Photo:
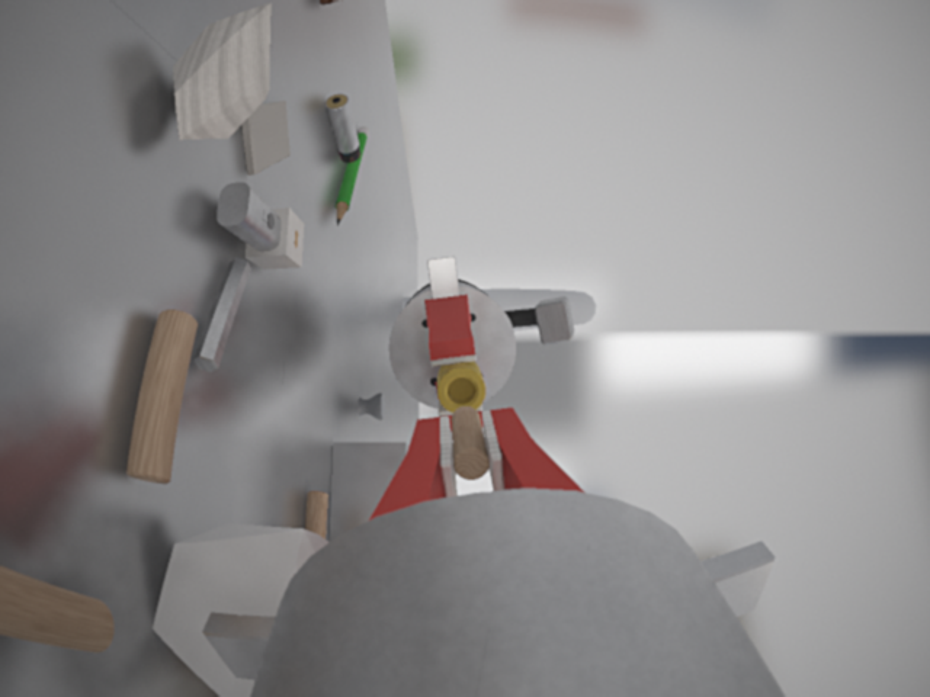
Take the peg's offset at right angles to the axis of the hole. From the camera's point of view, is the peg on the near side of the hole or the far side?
The far side.
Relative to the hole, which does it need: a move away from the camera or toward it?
toward
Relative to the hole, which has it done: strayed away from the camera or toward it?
away
